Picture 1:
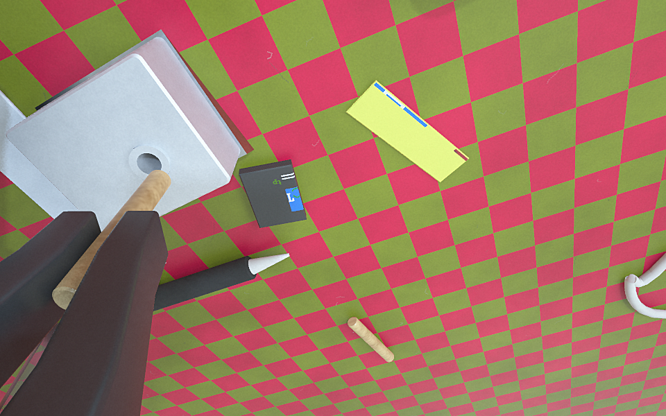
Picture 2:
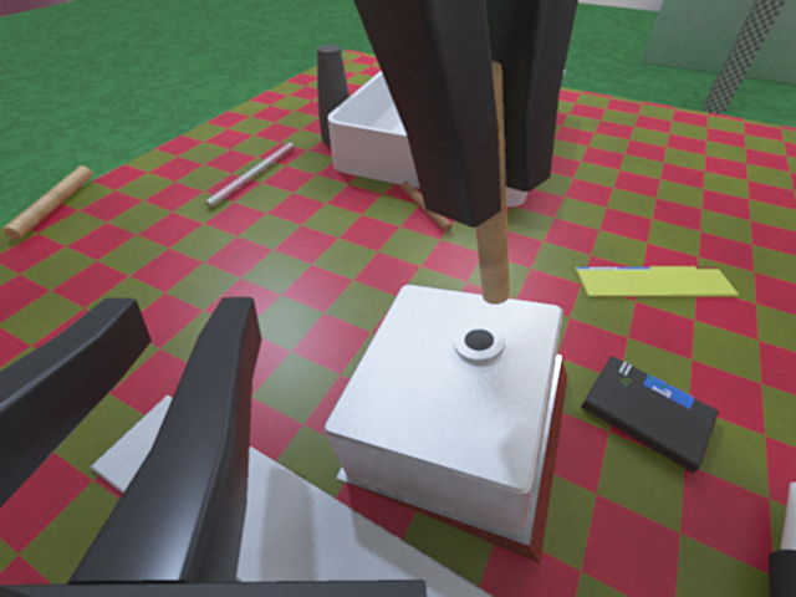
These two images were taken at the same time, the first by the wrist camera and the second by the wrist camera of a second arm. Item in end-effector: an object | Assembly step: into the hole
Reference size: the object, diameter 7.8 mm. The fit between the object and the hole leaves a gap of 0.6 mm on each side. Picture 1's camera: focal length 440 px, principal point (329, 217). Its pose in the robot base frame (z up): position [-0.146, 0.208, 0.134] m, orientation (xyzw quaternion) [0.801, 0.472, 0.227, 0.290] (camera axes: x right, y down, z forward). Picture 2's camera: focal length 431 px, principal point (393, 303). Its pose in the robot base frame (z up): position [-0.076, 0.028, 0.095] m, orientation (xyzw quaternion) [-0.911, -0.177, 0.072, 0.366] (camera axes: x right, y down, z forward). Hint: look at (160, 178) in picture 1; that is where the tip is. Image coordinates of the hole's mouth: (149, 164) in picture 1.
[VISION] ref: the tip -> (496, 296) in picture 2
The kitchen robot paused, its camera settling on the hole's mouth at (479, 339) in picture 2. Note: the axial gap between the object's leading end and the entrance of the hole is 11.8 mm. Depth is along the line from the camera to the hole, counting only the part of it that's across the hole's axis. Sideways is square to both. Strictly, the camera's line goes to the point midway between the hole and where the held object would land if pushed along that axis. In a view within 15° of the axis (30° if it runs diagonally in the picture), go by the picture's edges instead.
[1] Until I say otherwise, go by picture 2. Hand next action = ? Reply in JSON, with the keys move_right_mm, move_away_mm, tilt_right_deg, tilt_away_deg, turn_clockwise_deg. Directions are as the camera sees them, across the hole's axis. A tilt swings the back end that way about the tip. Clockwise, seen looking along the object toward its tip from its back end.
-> {"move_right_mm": -5.2, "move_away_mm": -6.0, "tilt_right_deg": 3, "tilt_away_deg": 1, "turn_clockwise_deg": 0}
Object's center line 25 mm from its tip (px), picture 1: (131, 217)
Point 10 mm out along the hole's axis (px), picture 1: (140, 176)
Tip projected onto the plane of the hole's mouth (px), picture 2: (496, 325)
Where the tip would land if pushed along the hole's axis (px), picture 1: (170, 163)
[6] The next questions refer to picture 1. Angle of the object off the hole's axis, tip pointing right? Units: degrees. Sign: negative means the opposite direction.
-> 2.7
